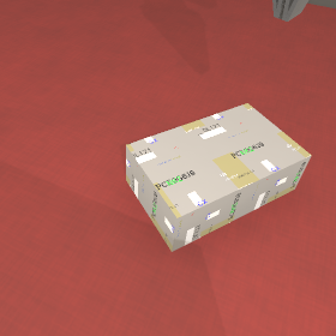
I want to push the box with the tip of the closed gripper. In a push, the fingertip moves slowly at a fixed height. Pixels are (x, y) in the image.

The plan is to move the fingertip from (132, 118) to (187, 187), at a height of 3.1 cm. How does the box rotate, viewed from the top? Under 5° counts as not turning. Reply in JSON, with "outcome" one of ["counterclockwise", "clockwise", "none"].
{"outcome": "counterclockwise"}
